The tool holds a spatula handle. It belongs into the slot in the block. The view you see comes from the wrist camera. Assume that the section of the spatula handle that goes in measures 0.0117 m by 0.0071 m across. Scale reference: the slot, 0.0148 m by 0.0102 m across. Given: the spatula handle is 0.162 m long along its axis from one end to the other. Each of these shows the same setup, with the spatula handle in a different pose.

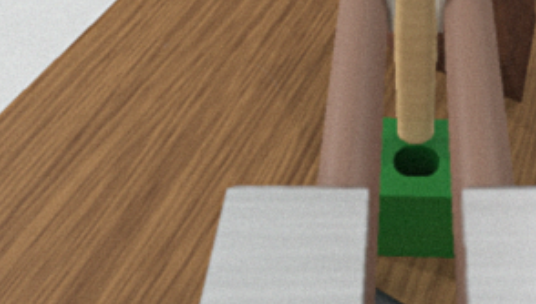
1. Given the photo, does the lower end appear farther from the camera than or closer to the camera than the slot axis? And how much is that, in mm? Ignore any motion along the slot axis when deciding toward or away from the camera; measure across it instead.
farther, 7.2 mm

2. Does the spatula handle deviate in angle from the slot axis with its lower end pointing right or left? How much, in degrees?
0°

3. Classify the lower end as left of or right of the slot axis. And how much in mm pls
left, 0.2 mm

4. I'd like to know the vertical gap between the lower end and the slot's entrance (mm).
1.8 mm

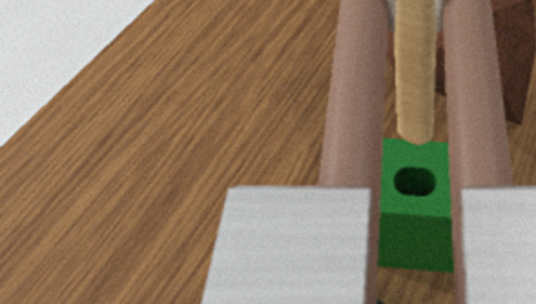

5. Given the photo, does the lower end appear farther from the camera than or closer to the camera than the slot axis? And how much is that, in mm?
farther, 4.0 mm

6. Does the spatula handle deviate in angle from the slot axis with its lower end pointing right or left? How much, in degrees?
0°

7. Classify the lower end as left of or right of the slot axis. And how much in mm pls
right, 0.1 mm

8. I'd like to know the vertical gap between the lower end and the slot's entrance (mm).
20.6 mm

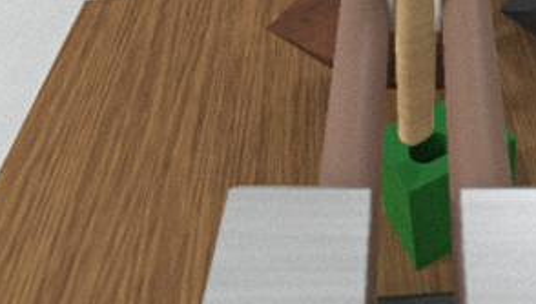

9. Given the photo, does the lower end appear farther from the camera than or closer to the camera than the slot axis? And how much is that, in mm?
closer, 2.0 mm

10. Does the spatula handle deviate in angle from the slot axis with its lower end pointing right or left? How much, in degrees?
left, 3°

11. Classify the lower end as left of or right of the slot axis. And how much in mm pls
left, 4.2 mm

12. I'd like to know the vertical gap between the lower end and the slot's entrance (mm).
8.0 mm

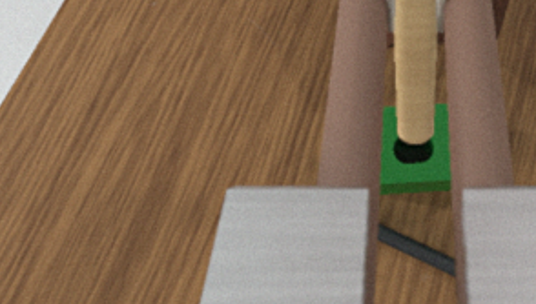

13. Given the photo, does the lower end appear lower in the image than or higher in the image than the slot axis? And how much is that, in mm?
lower, 0.6 mm

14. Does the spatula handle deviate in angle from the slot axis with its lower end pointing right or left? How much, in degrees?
right, 1°

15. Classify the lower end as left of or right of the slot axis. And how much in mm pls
right, 0.1 mm

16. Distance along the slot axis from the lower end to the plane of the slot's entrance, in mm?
Hard to tell from nearly end-on: probably 14 to 40 mm. A look from the side would help.

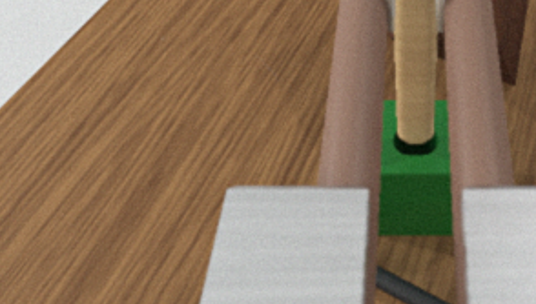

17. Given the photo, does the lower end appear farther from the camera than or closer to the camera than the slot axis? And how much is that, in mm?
0.0 mm

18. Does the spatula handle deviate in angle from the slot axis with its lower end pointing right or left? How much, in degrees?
0°

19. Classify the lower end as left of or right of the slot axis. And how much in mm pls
0.0 mm

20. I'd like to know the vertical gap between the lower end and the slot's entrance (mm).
1.8 mm

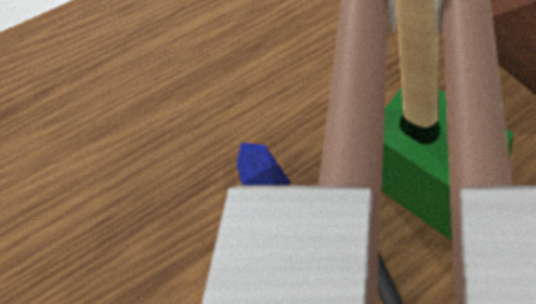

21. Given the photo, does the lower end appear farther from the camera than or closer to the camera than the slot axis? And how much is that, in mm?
farther, 1.0 mm

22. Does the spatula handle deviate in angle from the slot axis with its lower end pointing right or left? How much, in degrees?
left, 1°

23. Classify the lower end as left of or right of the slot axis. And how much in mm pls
right, 0.5 mm

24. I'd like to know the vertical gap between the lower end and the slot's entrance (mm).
2.5 mm

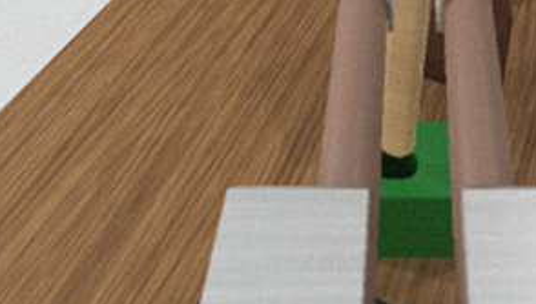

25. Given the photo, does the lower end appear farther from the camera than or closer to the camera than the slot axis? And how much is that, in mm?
farther, 0.2 mm

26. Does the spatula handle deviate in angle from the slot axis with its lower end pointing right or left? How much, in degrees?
left, 4°

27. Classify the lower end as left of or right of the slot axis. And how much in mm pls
left, 0.1 mm

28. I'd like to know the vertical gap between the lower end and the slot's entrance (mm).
8.3 mm

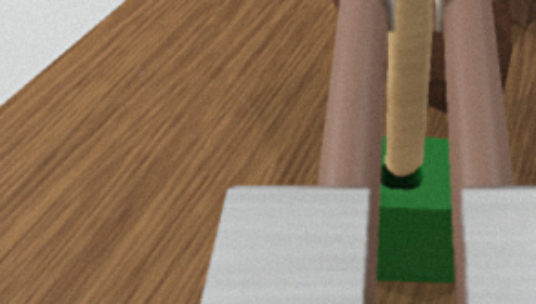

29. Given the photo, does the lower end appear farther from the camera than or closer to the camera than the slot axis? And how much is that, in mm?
closer, 5.8 mm

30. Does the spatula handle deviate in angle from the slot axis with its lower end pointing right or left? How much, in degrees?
right, 2°

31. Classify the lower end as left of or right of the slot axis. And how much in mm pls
right, 0.8 mm

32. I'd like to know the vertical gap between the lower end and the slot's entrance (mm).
11.8 mm
